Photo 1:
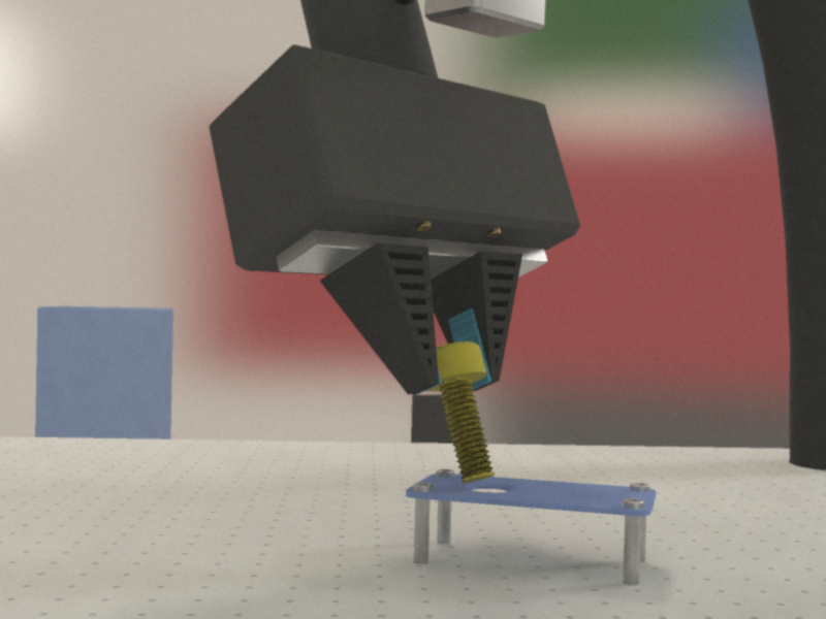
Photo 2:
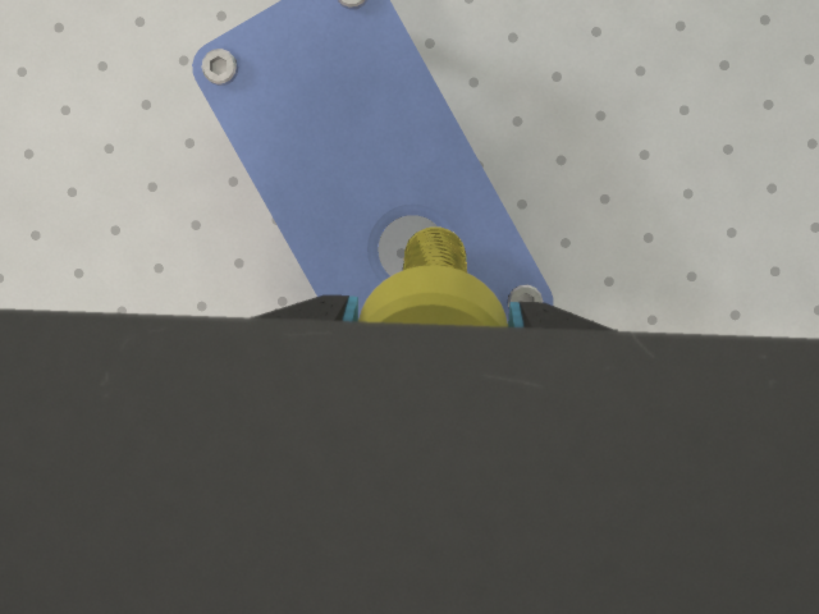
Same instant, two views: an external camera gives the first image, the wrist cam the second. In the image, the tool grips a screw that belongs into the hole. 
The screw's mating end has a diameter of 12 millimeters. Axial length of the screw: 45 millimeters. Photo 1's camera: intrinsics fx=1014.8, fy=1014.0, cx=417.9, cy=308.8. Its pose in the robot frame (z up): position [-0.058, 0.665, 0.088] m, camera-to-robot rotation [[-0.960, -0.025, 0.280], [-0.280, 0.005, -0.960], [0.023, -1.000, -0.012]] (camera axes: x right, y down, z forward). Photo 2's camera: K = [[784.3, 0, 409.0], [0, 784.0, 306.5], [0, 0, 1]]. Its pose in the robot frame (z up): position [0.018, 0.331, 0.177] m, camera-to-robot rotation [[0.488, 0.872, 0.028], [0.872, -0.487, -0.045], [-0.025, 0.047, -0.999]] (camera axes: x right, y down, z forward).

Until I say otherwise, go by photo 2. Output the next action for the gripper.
Tilt the screw's upper end 22 degrees up in the image, pivoting on its tip. Move the screw 4 mm left and 1 mm up in the image. Then slide it straight in.
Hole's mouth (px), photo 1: (489, 487)
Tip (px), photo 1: (478, 479)
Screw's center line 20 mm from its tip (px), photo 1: (464, 421)
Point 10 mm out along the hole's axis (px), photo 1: (490, 457)
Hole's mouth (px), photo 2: (412, 249)
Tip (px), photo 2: (435, 255)
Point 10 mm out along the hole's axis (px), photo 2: (411, 247)
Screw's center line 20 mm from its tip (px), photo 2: (433, 297)
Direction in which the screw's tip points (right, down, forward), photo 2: [0.04, -0.42, 0.91]
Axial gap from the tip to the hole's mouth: 3 mm
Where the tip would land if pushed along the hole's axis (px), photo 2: (435, 255)
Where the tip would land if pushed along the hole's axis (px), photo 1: (478, 488)

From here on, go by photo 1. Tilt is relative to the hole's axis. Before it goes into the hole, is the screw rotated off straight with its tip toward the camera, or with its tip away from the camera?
It's rotated with its tip toward the camera.

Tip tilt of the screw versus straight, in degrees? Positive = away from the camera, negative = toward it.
-16°

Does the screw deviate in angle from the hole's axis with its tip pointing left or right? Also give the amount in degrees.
15 degrees right

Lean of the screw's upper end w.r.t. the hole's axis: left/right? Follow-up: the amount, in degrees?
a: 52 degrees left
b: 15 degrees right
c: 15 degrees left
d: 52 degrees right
c
